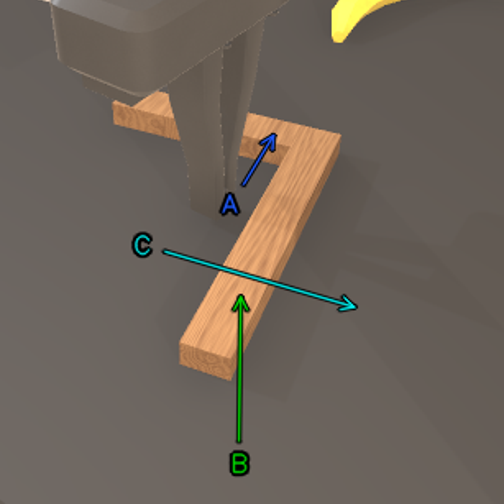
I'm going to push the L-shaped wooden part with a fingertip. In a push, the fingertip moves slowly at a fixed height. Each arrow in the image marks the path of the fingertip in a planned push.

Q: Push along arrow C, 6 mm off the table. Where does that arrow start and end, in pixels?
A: From [164, 251] to [354, 307]

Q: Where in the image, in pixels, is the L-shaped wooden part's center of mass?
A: [243, 186]

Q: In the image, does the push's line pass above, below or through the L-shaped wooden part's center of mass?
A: Below it

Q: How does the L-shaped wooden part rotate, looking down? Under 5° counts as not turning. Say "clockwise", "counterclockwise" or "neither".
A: counterclockwise
